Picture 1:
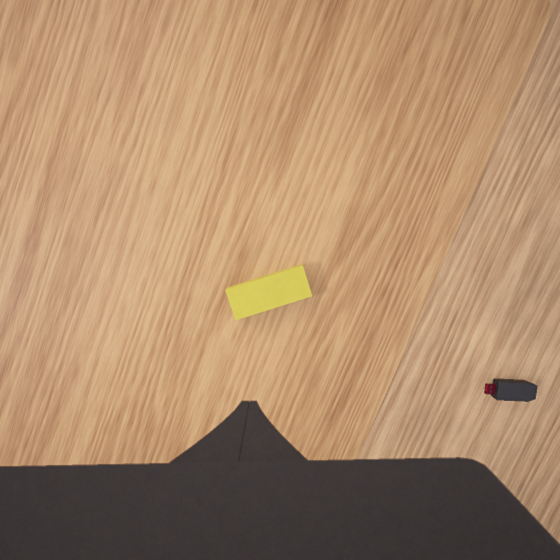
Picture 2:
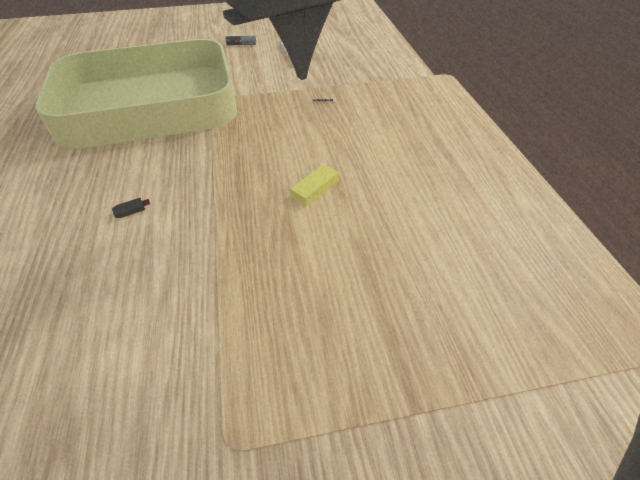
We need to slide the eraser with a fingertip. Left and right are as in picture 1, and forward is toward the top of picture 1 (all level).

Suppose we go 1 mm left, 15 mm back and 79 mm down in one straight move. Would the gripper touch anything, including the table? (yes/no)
no
